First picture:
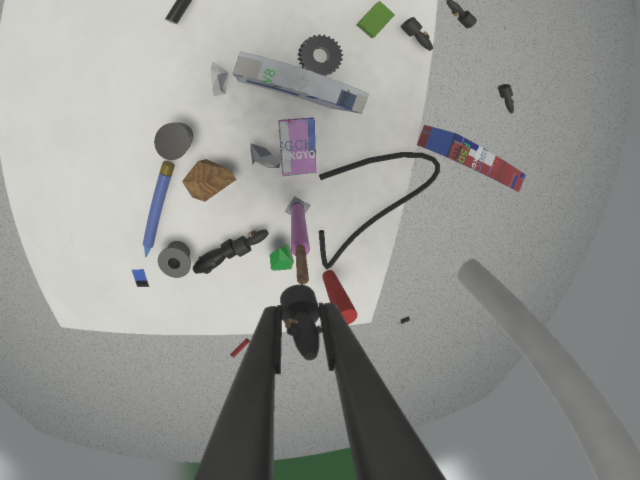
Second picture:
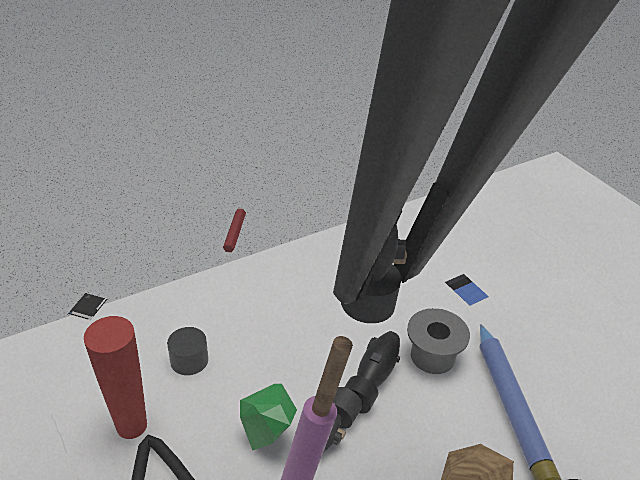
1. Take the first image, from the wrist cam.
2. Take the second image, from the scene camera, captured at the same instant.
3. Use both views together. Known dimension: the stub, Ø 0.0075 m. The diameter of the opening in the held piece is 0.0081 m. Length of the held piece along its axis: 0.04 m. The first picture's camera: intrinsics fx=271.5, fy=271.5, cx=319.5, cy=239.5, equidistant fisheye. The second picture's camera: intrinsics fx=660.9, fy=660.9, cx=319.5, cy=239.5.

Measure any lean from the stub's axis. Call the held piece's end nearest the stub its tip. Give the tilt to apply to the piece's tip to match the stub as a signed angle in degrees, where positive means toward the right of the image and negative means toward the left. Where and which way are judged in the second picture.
-6°
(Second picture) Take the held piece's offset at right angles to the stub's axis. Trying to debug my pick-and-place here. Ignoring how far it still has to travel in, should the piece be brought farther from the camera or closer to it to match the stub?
Closer
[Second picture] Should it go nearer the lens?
Yes
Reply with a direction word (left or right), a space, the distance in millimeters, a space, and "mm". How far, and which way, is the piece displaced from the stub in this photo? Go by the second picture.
right 3.7 mm
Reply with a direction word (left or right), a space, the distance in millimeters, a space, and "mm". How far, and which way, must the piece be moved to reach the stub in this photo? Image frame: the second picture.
left 3.7 mm
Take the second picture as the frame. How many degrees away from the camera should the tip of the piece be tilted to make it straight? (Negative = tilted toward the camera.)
-3°
